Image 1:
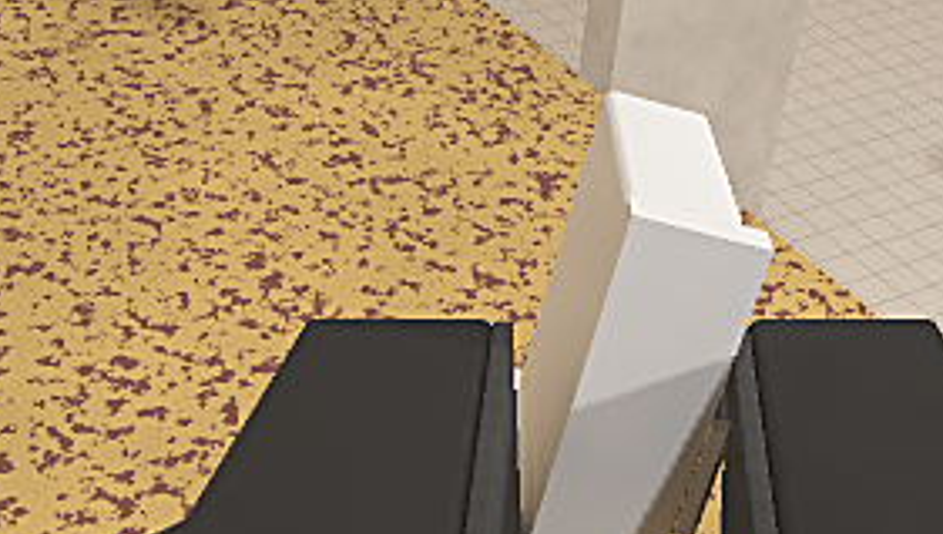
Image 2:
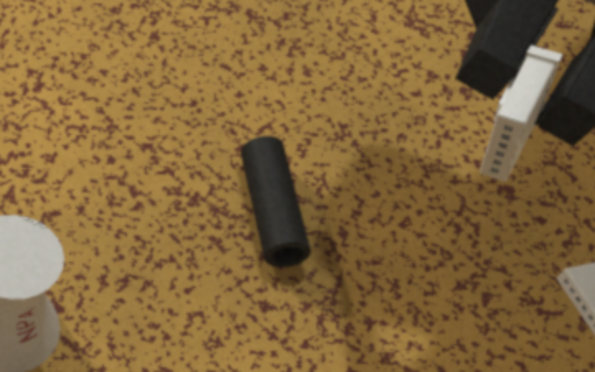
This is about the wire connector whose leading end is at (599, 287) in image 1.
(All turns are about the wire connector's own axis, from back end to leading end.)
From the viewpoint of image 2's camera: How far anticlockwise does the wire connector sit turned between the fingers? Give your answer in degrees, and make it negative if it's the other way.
17
